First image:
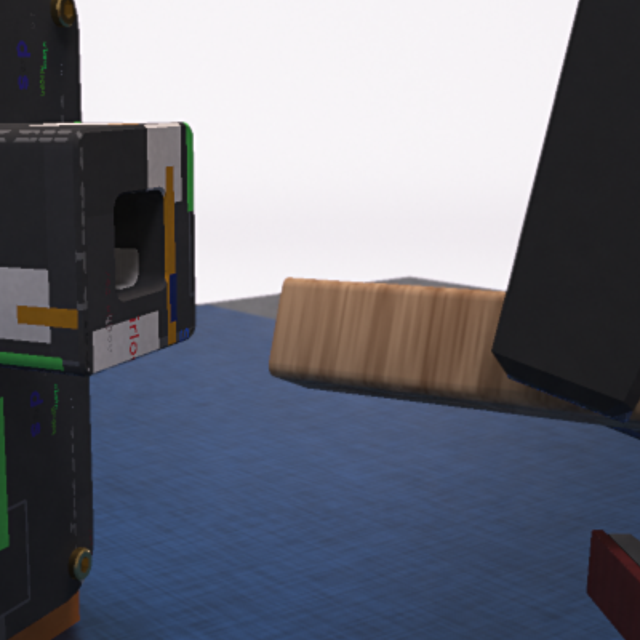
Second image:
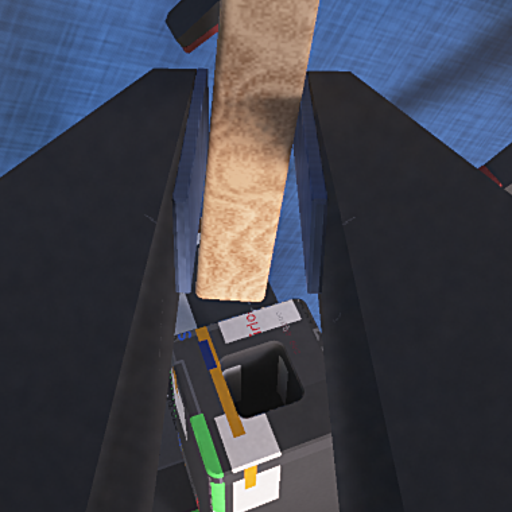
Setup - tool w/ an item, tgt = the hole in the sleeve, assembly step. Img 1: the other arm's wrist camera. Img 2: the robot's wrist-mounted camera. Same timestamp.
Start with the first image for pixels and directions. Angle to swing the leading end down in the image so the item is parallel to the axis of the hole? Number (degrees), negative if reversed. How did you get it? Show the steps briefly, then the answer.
Leading end at (298, 333)
10 mm back along its center line: (386, 342)
If it were straight, that would be at (390, 341)
The difference has a component of 0.9 px down in the image
At about 9.9 px/mm, that's 0.9 / 9.9 = 0.1 mm
Its back end leans asin(0.1 / 10) = 1° that way, so its leading end points up in the image
Answer: 1

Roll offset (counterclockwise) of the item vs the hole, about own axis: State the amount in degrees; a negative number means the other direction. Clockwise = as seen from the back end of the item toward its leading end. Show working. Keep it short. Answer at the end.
Across its leading end, its midline runs from (290, 382) to (306, 285)
Matched to the hole, that would run from (298, 382) to (298, 284)
So it's rolled about 21° clockwise
Answer: -21

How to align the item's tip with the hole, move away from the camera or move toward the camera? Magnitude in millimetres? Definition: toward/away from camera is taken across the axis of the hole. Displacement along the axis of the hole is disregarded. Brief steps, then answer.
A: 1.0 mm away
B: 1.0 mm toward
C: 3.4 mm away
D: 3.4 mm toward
The first image: leading end at (298, 333), hole at (142, 243)
The second image: leading end at (231, 272), hole at (260, 378)
Let g be the gap along the axis, d the offset away from the first image's camera, and s the offset downward in the first image
s ≈ 8.6 mm
In the first image it looks 16.9 mm out along the axis: 0.87 g + 0.5 d - 0.02 s = 16.9
In the second image it looks -5.2 mm across the axis (right is positive): -0.98 d - 0.22 s = -5.2
Solving: g = 17.7 mm, d = 3.4 mm
Answer: D

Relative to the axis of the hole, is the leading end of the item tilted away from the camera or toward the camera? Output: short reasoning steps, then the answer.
Leading end at (298, 333)
10 mm back along its center line: (386, 342)
If it were straight, that would be at (390, 341)
The difference has a component of 3.2 px toward the camera
At about 3.26 px/mm, that's 3.2 / 3.26 = 1.0 mm
Its back end leans asin(1.0 / 10) = 6° that way, so its leading end points away from the camera
Answer: Away
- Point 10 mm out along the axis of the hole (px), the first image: (224, 246)
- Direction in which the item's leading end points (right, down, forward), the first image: [-0.81, -0.08, 0.59]
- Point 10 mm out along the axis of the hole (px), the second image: (261, 344)
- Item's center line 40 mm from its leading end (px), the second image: (259, 62)
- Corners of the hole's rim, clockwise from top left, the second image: (217, 360), (280, 339), (305, 397), (239, 420)
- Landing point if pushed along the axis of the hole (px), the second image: (232, 336)
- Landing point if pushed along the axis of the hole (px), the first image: (152, 321)
